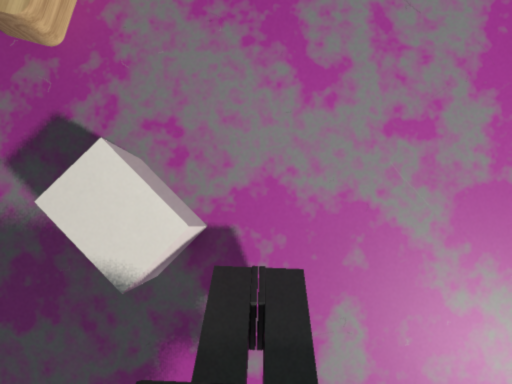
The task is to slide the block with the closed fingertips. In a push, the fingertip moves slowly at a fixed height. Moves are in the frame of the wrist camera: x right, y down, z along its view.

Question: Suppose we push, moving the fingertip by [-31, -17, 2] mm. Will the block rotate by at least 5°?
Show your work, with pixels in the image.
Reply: The push goes from [258, 288] to [165, 235].
In the image, it goes mostly left.
The center of mass is at [132, 215].
The push's line passes through the center of mass.
Pushing left, through the center of mass, slides it with almost no turn.
Answer: No
